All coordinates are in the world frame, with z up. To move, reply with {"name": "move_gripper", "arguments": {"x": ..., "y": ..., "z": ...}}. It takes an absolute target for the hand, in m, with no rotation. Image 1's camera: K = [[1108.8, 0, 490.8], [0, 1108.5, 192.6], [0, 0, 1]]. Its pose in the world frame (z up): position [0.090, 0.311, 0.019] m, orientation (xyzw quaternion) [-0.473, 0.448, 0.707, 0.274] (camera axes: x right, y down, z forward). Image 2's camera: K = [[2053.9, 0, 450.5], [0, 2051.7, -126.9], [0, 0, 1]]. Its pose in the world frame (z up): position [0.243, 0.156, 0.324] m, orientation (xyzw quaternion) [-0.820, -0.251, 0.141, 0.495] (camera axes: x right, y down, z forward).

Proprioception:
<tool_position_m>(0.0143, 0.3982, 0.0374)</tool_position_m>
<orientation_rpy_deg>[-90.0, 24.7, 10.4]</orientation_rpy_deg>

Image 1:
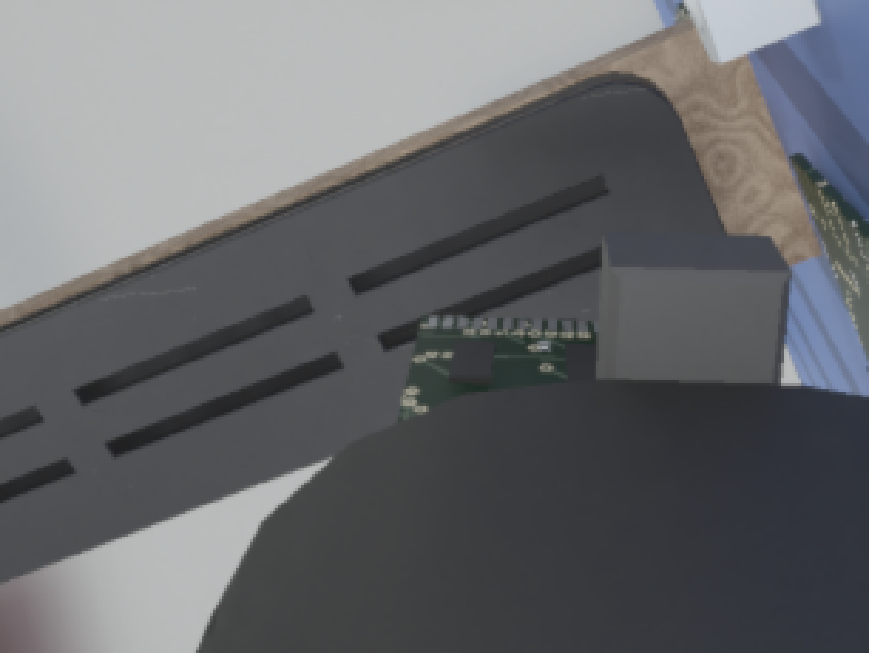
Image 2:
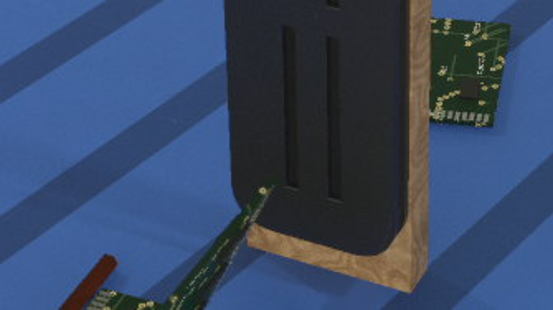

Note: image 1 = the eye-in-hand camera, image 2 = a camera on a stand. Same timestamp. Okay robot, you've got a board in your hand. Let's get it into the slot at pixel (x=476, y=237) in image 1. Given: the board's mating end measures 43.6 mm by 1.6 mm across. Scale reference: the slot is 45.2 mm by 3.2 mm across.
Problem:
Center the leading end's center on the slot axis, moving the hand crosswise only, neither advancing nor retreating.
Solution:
{"name": "move_gripper", "arguments": {"x": 0.0217, "y": 0.3996, "z": 0.0516}}
